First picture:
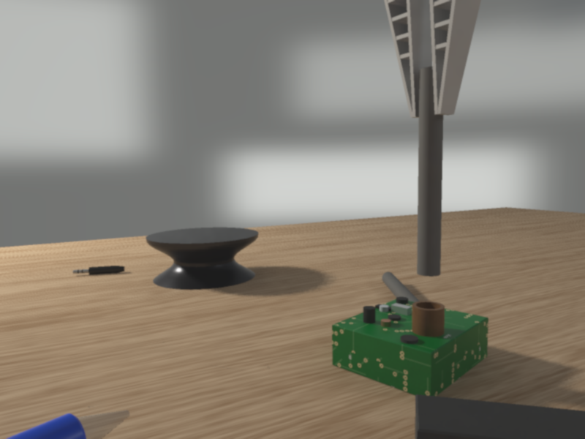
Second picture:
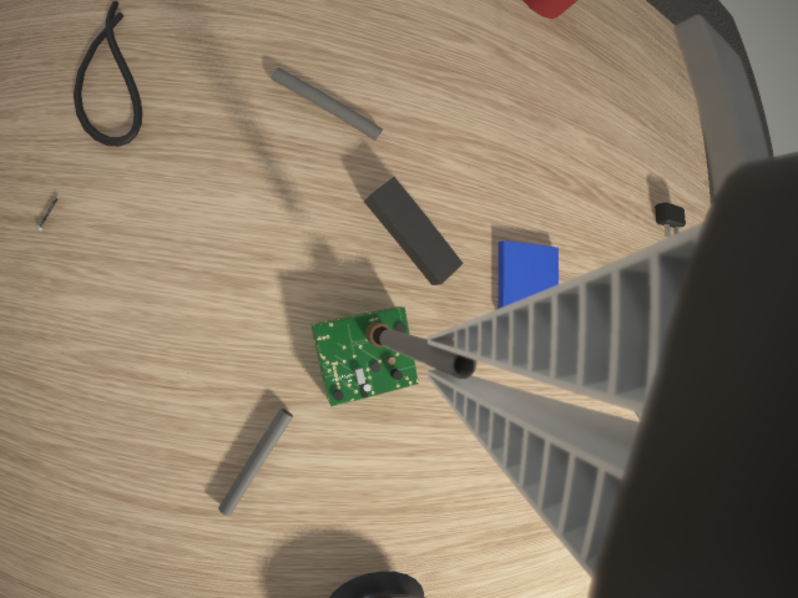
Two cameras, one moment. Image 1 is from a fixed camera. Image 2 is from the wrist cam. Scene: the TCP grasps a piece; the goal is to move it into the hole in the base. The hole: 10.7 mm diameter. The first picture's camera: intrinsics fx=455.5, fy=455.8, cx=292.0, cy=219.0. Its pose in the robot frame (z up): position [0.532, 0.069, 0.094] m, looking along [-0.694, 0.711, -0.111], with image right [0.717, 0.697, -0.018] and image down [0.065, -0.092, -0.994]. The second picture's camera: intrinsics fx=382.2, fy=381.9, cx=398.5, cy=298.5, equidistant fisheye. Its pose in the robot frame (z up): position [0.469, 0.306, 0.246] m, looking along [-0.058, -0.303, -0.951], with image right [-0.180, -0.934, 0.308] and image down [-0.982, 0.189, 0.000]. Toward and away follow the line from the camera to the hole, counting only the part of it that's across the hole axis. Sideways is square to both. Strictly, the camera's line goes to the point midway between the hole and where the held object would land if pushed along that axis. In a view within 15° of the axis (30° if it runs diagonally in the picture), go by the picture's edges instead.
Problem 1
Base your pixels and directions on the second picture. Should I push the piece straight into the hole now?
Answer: Yes. It's lined up and straight, so guide it straight in.
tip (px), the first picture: (428, 273)
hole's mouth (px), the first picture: (428, 305)
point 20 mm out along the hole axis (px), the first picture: (429, 261)
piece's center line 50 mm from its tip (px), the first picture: (430, 159)
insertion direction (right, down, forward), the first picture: [0.02, 0.99, 0.11]
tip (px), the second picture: (388, 338)
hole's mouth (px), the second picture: (381, 335)
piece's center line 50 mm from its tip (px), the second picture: (422, 350)
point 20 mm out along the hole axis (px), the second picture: (391, 339)
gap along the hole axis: 14 mm
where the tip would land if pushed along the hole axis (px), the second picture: (381, 336)
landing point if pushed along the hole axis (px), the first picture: (428, 305)
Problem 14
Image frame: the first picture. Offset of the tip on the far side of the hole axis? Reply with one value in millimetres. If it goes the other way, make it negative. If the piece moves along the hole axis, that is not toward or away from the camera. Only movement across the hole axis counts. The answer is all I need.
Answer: 0
